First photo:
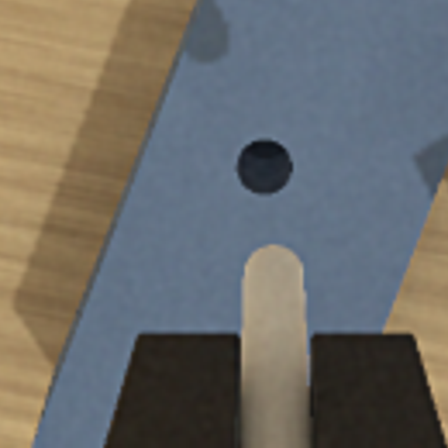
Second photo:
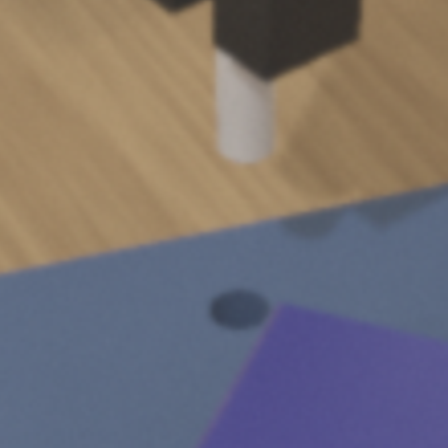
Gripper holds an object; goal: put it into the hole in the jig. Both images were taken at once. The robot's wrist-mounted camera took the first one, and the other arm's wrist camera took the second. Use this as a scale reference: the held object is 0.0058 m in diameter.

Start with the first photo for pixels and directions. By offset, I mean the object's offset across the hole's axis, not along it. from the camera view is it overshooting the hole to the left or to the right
to the right

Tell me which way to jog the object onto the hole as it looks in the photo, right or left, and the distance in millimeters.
Left, 1.1 millimeters

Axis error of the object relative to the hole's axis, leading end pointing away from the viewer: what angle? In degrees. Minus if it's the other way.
-1.0

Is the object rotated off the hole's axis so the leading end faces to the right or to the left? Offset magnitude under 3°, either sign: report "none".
none

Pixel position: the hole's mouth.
(264, 167)

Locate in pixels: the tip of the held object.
(273, 270)

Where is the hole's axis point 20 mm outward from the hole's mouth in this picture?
(262, 262)

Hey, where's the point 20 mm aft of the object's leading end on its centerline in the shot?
(275, 413)

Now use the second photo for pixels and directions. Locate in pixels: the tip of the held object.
(246, 149)

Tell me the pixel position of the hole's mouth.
(239, 309)

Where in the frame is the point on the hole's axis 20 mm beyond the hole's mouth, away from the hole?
(238, 160)

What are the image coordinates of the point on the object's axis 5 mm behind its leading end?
(245, 110)

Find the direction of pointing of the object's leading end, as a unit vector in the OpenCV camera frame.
[0.04, 0.77, 0.63]

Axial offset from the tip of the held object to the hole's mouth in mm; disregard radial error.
21.9 mm

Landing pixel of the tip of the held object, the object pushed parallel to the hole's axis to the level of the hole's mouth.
(247, 314)

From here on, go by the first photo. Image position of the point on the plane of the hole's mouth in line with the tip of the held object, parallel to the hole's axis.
(273, 165)

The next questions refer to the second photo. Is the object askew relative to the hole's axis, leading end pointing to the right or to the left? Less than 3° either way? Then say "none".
none

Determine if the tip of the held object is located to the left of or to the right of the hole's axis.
right
